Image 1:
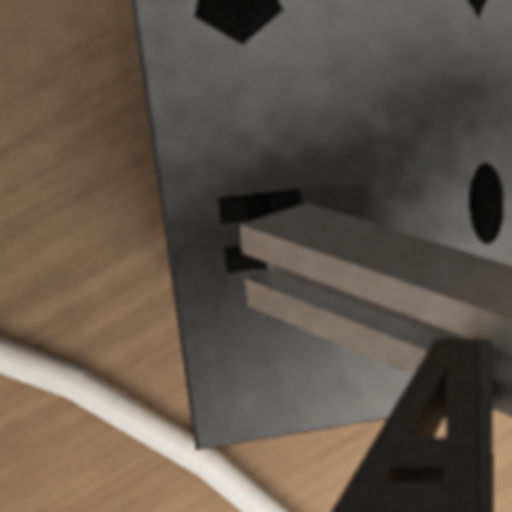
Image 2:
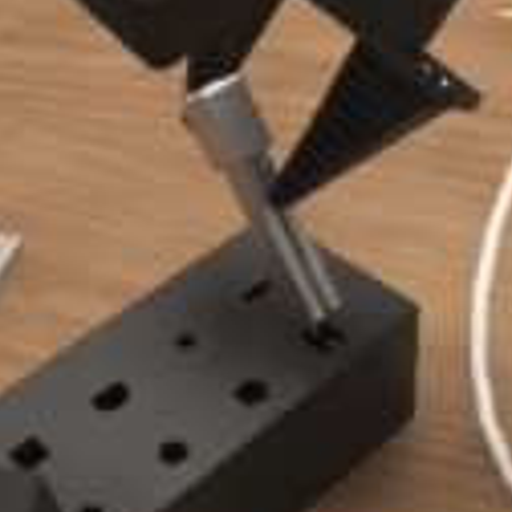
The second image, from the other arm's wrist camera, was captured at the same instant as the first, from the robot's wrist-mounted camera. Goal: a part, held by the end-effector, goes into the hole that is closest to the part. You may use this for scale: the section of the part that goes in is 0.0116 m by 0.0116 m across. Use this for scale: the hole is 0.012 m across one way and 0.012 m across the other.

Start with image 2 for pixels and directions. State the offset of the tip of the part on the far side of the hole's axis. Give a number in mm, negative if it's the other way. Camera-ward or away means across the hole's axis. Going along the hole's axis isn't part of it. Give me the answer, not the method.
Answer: 1
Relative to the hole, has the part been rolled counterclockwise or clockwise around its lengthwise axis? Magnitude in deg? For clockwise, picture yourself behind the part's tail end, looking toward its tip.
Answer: clockwise, 1.2°
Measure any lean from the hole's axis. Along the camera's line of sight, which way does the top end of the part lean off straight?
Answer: Away from the camera
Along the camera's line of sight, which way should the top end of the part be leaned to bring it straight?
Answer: Toward the camera
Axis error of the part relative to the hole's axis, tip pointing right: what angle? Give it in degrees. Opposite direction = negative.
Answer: 21.7
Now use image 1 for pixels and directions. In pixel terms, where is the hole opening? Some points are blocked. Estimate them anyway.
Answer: [263, 230]
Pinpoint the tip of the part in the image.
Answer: [278, 253]
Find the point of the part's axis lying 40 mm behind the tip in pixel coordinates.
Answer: [496, 332]
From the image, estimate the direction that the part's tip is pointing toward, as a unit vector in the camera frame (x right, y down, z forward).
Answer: [-0.75, -0.19, 0.63]
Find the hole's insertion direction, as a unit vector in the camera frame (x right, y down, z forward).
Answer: [-0.25, -0.29, 0.92]
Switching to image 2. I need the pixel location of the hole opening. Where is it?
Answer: [323, 336]
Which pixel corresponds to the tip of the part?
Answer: [318, 313]
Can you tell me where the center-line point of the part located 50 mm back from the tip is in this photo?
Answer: [254, 181]
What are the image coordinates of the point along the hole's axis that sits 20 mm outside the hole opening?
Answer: [321, 295]
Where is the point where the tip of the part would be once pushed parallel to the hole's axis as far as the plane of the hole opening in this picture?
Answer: [320, 335]
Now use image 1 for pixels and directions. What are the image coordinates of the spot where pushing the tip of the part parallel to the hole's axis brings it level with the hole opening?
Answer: [273, 228]
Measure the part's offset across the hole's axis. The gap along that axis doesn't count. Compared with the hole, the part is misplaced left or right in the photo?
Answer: Right
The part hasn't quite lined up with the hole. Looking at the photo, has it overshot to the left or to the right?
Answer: It has overshot to the right.
